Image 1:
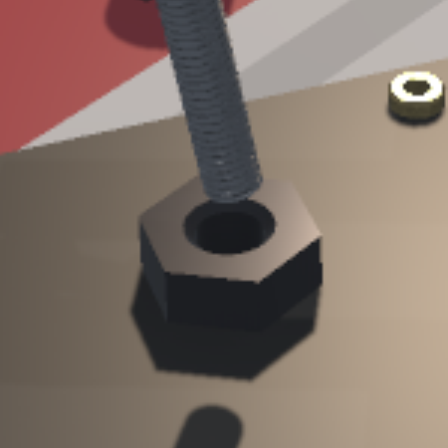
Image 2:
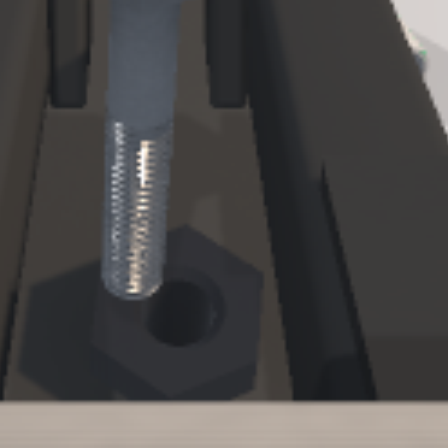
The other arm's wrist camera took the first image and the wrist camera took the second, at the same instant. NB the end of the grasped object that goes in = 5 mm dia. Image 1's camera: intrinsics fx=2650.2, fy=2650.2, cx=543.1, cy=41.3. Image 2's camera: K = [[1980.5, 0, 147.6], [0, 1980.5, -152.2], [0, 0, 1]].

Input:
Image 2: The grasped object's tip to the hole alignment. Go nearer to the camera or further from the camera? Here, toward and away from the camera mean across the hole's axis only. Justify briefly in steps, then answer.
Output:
Image 2: lower end at (132, 275), hole at (178, 307)
Image 1: lower end at (233, 185), hole at (229, 225)
Let g be the gap along the axis, d the offset away from image 2's camera, and s the offset to the right in image 2
s ≈ -3.9 mm
In image 2 it looks 2.2 mm out along the axis: 0.46 g + 0.89 d + 0.02 s = 2.2
In image 1 it looks 3.2 mm out along the axis: 0.78 g + 0.12 d + 0.61 s = 3.2
Solving: g = 7.3 mm, d = -1.2 mm
Answer: further
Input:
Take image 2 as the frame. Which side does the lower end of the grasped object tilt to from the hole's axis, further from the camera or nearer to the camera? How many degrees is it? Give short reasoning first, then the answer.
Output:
If it were straight, the grasped object would be seen about 28° from end-on
It's seen about 37° from end-on
Its back end leans 37 - 28 = 9° further from the camera, so its lower end points nearer to the camera
Answer: nearer, 9 degrees
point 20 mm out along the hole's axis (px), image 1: (221, 29)
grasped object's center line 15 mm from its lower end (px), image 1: (196, 33)
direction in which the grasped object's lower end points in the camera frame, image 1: [0.13, 0.82, 0.55]
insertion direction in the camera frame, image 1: [-0.04, 0.82, 0.57]
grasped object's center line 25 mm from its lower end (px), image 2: (142, 56)
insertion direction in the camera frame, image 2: [-0.02, 0.64, 0.76]
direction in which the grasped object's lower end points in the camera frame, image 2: [-0.04, 0.76, 0.65]
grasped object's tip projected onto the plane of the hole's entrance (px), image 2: (130, 318)
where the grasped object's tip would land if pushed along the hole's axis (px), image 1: (236, 255)
